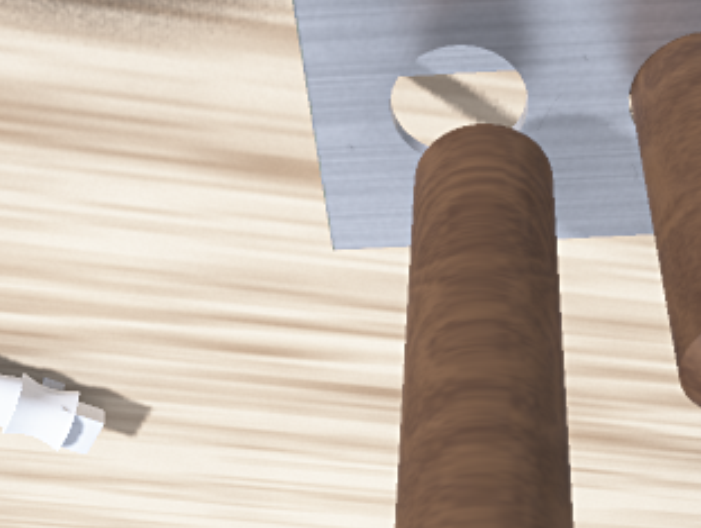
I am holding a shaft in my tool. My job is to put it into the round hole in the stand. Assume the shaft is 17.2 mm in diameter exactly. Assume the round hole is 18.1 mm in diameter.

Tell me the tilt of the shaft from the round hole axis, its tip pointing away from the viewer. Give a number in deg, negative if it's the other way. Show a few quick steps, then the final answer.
If it were straight, the shaft would be seen about 39° from end-on
It's seen about 37° from end-on
Its rear end leans 39 - 37 = 2° toward the viewer, so its tip points away from the viewer
Answer: 2
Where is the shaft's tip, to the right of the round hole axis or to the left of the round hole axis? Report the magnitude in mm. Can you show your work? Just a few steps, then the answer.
Tip at [483, 173], round hole at [459, 106]
Gap along the axis ≈ 12.4 mm
Pushed straight in, it lands at [480, 112]
Its miss has a component of 21.2 px to the right
Scale that way ≈ 7.63 px/mm
Offset = 21.2 / 7.63 = 2.8 mm
Answer: 2.8 mm right
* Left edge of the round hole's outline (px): [390, 110]
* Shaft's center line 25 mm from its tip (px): [483, 310]
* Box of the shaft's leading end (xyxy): [430, 128, 536, 215]
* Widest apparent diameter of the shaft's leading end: 105 px
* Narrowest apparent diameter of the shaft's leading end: 87 px
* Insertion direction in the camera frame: [-0.01, -0.80, 0.60]
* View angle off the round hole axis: 36°
